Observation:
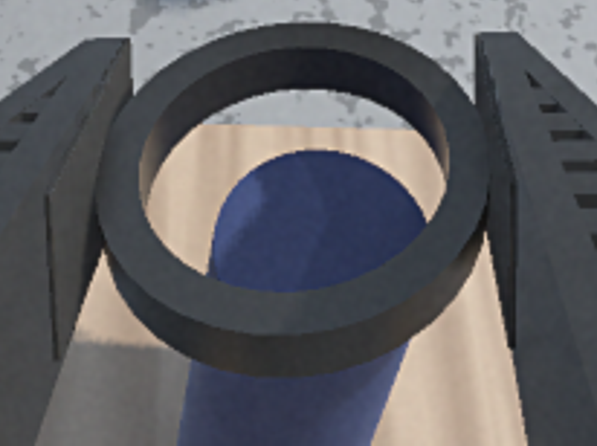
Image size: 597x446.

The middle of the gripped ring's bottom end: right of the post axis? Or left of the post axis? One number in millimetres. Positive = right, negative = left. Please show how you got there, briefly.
Lower end at (297, 199), post at (325, 244)
Gap along the axis ≈ 10.1 mm
Pushed straight on, it lands at (284, 257)
Its miss has a component of 37.2 px left
Scale that way ≈ 9.61 px/mm
Offset = 37.2 / 9.61 = 3.9 mm
So: -3.9
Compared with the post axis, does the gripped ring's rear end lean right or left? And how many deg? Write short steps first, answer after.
Lower end at (297, 199)
10 mm back along its center line: (293, 127)
If it were straight, that would be at (313, 137)
The difference has a component of 21.1 px left
At about 10.69 px/mm, that's 21.1 / 10.69 = 2.0 mm
Its rear end leans asin(2.0 / 10) = 12° that way, so its lower end points right
So: 12° left
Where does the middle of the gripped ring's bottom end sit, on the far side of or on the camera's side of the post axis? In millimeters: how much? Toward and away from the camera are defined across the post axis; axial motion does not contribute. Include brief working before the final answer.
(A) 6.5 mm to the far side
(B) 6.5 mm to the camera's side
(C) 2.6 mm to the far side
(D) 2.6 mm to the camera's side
Lower end at (297, 199), post at (325, 244)
Gap along the axis ≈ 10.1 mm
Pushed straight on, it lands at (284, 257)
Its miss has a component of 22.6 px towards the camera
Scale that way ≈ 8.79 px/mm
Offset = 22.6 / 8.79 = 2.6 mm
So: D
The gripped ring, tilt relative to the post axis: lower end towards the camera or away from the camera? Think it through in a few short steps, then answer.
Lower end at (297, 199)
10 mm back along its center line: (293, 127)
If it were straight, that would be at (313, 137)
The difference has a component of 5.6 px away from the camera
At about 8.93 px/mm, that's 5.6 / 8.93 = 0.6 mm
Its rear end leans asin(0.6 / 10) = 3° that way, so its lower end points towards the camera
So: Towards
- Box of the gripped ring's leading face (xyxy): [103, 63, 487, 379]
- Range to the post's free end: 13.2 cm
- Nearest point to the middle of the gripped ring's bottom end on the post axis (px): (341, 187)
